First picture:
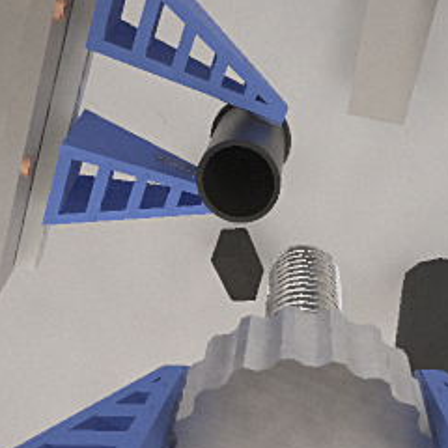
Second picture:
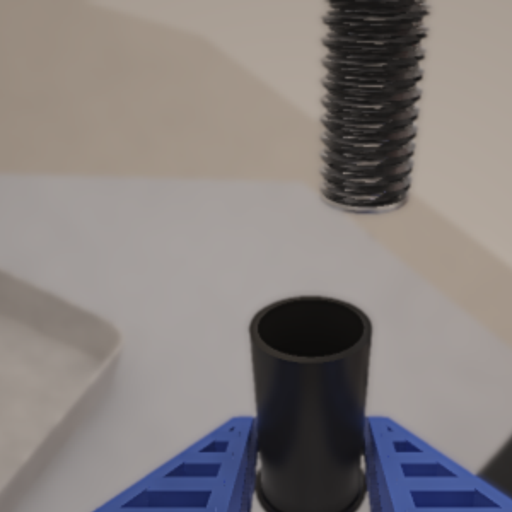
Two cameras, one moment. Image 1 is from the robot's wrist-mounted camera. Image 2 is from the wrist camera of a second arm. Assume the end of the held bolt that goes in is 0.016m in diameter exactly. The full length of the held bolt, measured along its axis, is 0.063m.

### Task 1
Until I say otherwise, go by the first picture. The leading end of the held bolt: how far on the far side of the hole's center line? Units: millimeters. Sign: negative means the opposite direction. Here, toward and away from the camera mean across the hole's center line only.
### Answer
+14.6
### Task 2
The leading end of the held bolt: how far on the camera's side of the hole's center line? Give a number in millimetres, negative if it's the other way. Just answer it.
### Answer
-14.6
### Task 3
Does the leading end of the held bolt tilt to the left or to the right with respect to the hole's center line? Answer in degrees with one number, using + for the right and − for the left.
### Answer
0
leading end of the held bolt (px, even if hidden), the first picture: (304, 274)
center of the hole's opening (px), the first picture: (238, 182)
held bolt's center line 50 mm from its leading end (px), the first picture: (302, 412)
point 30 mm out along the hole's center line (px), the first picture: (223, 234)
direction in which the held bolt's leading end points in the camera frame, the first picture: [0.01, -0.57, 0.82]
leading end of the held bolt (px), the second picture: (364, 198)
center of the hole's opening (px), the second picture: (310, 326)
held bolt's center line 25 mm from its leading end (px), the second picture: (375, 18)
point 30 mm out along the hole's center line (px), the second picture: (310, 112)
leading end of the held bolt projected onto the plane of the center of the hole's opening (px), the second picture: (360, 263)
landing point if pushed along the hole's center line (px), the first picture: (304, 252)
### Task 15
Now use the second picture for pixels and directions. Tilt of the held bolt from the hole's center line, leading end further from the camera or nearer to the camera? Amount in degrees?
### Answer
0°
